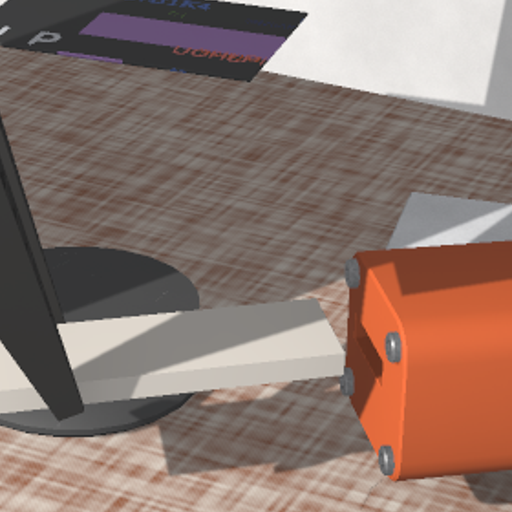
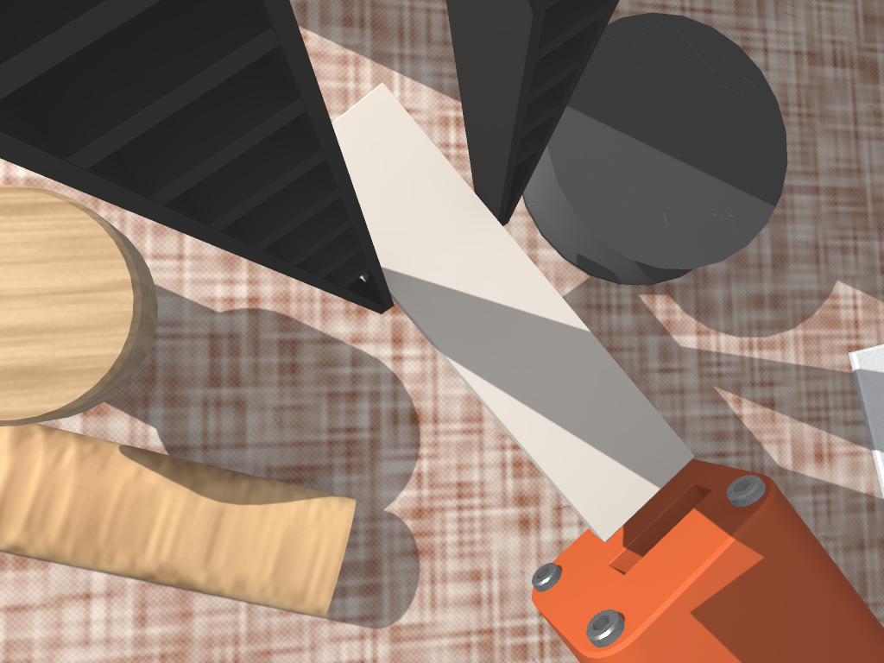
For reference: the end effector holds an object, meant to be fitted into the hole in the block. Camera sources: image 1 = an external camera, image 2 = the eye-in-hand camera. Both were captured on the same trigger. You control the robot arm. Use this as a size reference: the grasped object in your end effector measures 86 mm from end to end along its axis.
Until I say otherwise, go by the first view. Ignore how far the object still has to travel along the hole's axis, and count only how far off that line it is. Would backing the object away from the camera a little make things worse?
No
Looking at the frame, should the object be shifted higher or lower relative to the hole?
Lower
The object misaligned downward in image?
No
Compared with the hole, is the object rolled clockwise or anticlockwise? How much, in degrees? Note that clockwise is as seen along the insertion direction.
Clockwise, 4 degrees
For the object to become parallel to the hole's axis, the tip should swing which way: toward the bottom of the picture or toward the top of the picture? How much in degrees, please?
Down, 1 degree
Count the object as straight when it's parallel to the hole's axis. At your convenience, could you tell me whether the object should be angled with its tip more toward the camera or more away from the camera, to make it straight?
Toward
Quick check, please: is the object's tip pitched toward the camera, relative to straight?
No
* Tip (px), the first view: (330, 335)
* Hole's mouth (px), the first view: (368, 349)
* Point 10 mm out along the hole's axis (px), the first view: (323, 353)
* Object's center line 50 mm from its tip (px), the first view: (98, 360)
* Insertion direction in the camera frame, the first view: [0.97, -0.08, 0.24]
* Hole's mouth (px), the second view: (660, 527)
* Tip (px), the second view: (644, 495)
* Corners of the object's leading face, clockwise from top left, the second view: (593, 533), (680, 451), (695, 456), (605, 543)
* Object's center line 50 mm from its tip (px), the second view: (465, 285)
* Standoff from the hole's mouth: 8.6 mm
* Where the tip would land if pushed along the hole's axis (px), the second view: (672, 532)
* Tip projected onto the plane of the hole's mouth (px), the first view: (369, 332)
